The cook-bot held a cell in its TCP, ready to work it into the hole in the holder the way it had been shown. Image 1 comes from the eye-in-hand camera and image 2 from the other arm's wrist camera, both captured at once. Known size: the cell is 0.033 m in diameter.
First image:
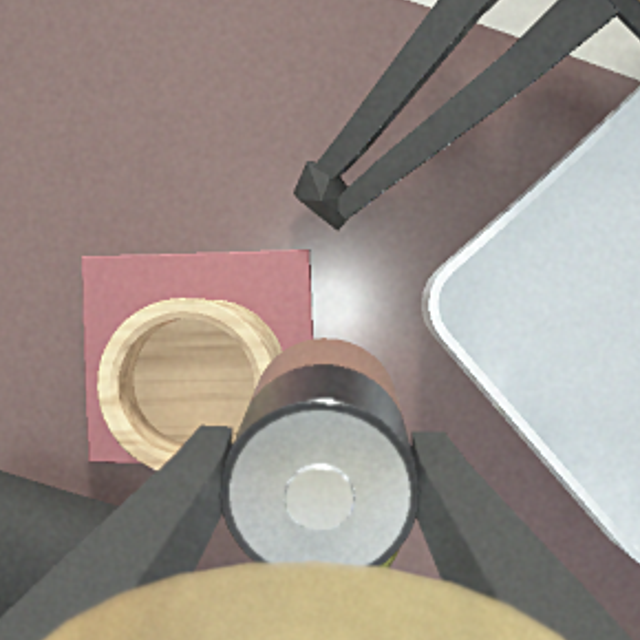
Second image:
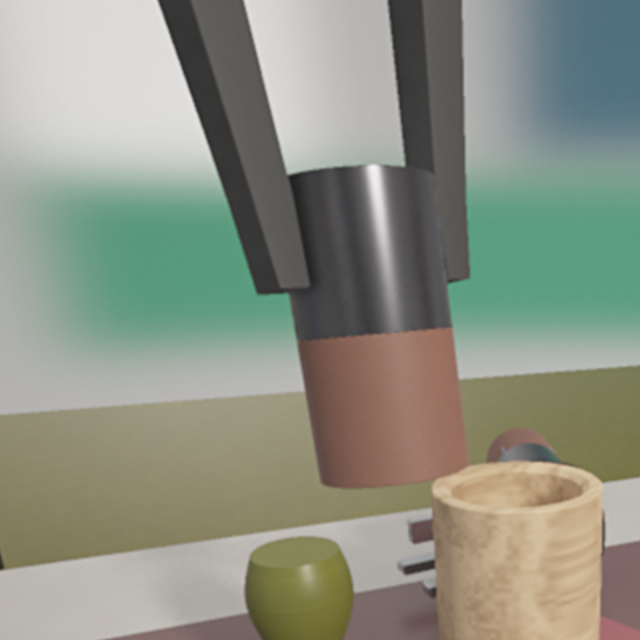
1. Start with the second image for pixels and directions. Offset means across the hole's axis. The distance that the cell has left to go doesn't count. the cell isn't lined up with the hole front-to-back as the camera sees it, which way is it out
forward, toward the camera

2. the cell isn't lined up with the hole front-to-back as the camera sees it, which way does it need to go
back, away from the camera

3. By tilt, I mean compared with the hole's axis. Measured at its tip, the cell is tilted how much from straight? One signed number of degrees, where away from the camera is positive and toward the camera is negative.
-6.3°

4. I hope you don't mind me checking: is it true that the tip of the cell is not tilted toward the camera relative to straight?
No

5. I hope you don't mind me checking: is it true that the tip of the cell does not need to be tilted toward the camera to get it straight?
Yes

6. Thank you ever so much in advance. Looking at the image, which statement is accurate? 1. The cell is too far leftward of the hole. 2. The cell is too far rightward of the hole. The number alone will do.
1

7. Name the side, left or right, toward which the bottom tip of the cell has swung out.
right

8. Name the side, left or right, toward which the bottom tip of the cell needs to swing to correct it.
left

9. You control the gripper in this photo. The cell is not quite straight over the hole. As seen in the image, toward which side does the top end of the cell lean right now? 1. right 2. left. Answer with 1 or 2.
2
